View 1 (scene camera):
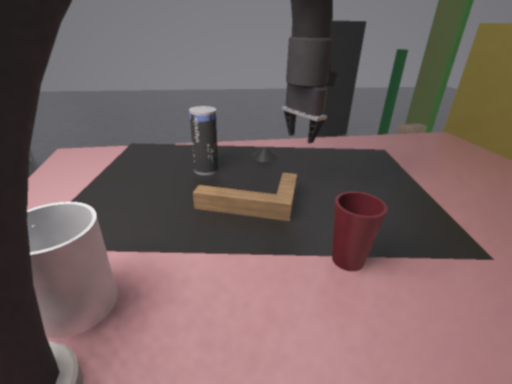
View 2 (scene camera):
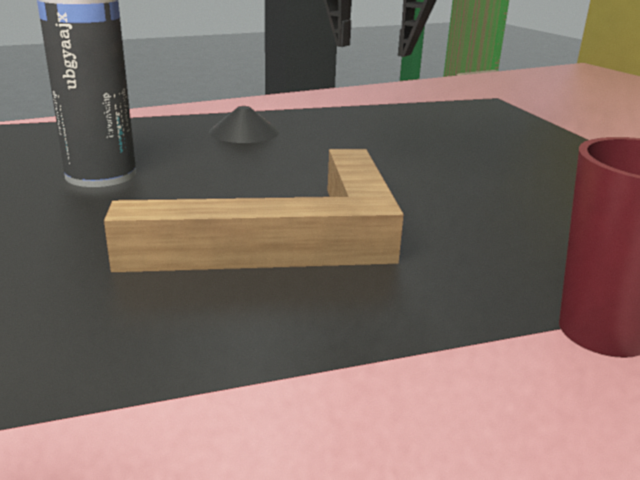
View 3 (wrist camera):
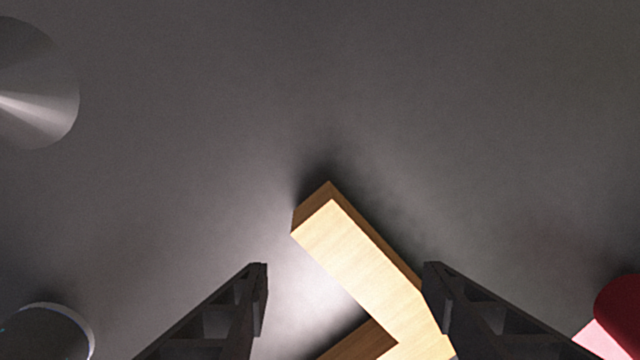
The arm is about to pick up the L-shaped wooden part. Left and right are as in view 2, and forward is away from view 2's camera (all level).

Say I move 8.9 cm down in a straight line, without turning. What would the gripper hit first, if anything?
Nothing
